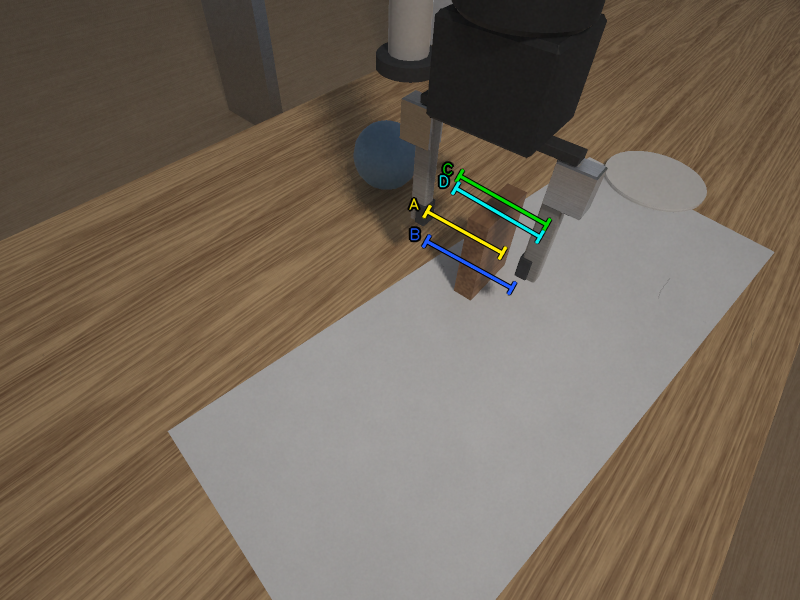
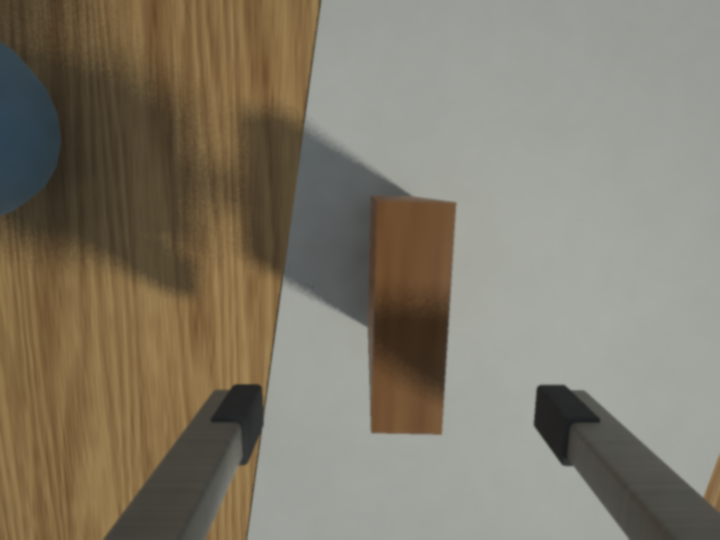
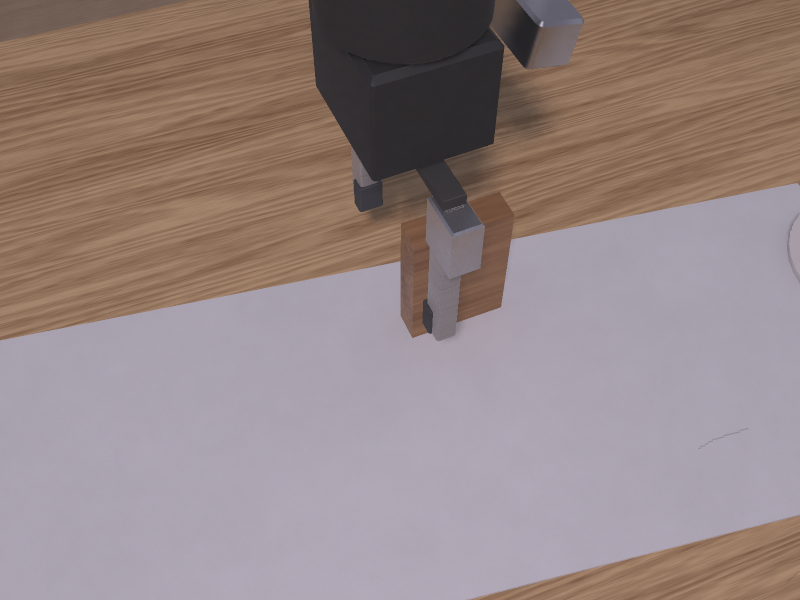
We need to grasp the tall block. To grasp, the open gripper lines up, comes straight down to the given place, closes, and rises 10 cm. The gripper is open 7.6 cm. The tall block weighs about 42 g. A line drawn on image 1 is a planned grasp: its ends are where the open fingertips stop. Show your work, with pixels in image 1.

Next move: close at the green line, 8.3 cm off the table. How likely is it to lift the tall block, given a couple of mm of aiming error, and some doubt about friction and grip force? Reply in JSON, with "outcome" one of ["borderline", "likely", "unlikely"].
Open fingertips: (459, 175) and (546, 224)
Way in: clear.
Between the pads: nothing. They close 0.5 cm short of it.
Answer: {"outcome": "unlikely"}
